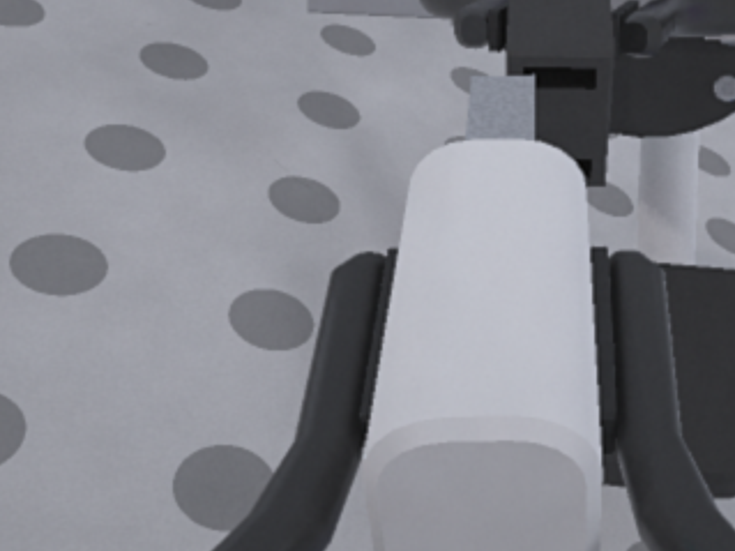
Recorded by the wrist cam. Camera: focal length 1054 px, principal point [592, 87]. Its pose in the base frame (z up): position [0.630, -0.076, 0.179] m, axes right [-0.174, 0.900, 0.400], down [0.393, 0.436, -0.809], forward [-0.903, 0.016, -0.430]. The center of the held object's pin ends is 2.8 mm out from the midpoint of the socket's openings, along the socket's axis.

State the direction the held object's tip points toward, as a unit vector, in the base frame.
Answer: [-0.96, -0.26, 0.07]
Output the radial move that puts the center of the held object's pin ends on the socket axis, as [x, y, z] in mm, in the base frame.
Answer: [-1.5, 5.5, 0.7]
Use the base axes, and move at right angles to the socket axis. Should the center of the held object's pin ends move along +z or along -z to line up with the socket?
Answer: +z
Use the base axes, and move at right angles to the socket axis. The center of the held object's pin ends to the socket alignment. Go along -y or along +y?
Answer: +y
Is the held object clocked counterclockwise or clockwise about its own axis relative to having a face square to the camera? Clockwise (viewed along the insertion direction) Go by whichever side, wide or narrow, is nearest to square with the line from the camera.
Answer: Counterclockwise
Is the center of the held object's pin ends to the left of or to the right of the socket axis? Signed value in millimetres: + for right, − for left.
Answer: -5.6
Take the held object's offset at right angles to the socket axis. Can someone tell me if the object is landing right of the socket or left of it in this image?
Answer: It's landing left of it.
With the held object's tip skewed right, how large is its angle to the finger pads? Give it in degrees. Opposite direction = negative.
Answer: -1
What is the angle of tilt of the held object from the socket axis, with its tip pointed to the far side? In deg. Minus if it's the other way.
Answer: +5
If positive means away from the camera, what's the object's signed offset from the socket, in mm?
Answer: -1.4 mm
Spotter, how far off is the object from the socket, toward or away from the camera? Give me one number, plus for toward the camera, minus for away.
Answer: +1.4 mm
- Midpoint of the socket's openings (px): [558, 124]
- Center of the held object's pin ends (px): [505, 131]
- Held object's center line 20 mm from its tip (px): [499, 263]
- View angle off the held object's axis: 36°
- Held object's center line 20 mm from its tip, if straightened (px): [497, 278]
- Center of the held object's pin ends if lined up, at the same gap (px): [558, 142]
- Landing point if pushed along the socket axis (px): [506, 113]
